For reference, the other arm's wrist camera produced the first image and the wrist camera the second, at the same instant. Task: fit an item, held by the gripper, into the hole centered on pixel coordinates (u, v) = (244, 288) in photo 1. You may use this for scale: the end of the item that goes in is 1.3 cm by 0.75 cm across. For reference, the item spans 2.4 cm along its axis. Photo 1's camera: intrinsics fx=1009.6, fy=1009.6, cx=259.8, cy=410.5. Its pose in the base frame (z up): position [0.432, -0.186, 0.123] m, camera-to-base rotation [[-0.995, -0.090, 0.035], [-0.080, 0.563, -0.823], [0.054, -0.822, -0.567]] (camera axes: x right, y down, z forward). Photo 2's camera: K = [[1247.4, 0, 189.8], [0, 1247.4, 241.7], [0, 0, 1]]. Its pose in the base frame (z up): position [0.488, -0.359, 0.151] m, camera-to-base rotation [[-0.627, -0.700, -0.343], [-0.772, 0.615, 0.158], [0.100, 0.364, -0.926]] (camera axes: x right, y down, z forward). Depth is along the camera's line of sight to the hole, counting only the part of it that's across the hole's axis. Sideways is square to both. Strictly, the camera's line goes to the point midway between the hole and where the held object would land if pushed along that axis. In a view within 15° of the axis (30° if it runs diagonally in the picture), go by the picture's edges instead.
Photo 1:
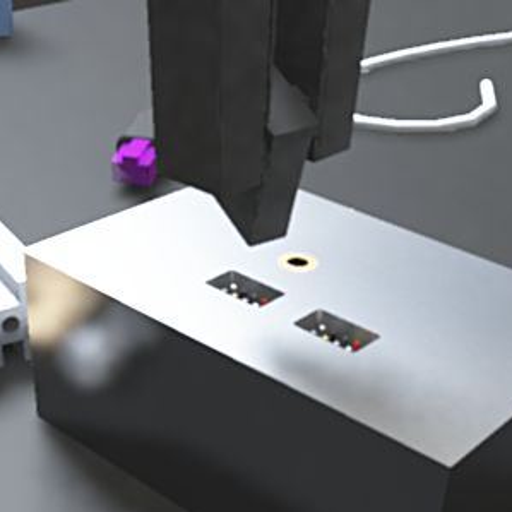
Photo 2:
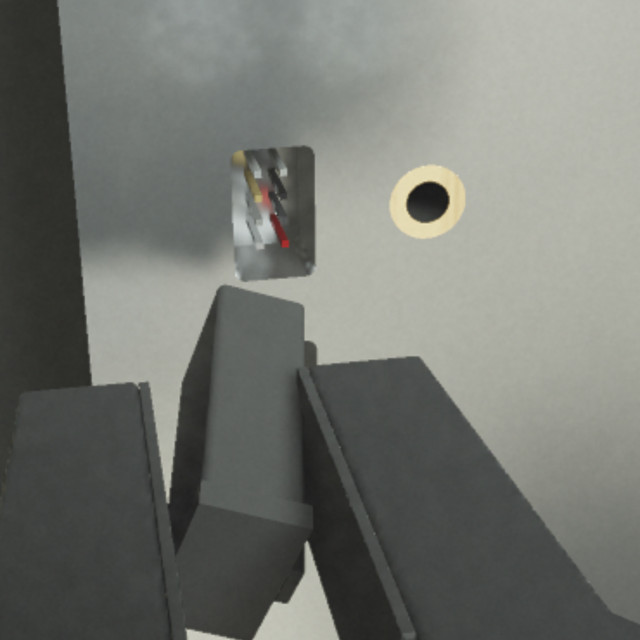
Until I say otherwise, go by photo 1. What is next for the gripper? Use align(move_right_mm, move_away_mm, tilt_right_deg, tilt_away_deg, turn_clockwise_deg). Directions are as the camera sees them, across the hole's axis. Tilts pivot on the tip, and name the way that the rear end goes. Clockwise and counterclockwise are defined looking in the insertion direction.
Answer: align(-0.2, 7.7, -6, 20, -18)
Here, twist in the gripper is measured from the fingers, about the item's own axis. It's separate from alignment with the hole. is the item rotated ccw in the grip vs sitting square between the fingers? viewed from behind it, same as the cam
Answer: no
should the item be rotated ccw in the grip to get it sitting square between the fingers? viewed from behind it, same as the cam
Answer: yes
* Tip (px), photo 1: (249, 216)
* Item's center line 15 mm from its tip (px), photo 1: (263, 145)
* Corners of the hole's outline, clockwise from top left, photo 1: (201, 282), (231, 268), (288, 293), (258, 309)
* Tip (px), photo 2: (241, 345)
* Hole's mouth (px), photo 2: (274, 214)
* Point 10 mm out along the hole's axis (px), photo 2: (292, 253)
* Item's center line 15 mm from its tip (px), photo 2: (232, 482)
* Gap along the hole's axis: 17.2 mm
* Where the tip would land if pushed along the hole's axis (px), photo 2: (217, 268)
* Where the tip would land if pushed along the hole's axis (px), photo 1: (244, 309)
